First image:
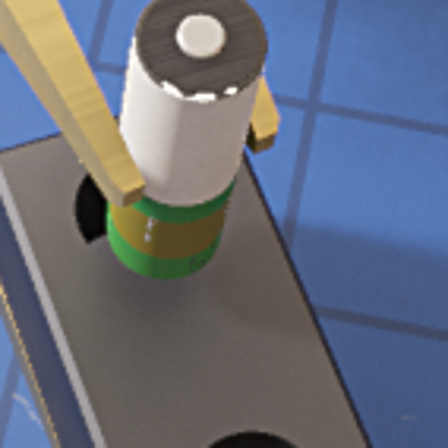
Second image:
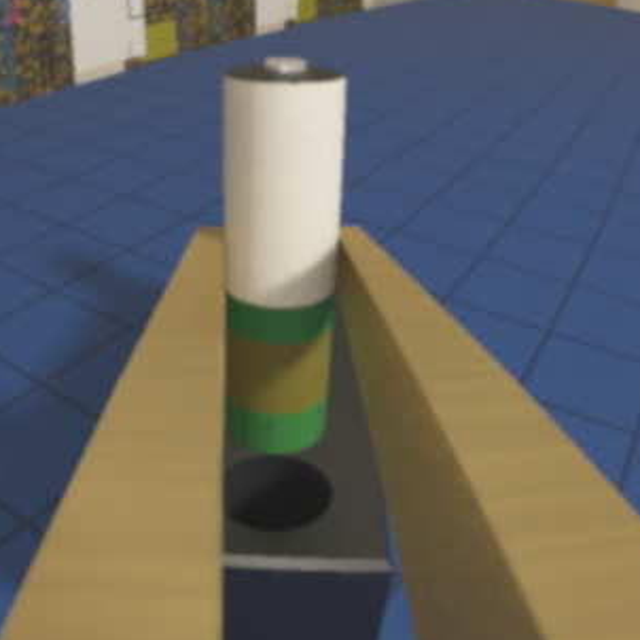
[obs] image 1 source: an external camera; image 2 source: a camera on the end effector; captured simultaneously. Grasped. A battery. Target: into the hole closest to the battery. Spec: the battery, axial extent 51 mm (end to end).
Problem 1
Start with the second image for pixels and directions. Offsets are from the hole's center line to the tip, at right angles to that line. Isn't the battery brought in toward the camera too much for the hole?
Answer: No

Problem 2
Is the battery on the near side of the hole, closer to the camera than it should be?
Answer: No
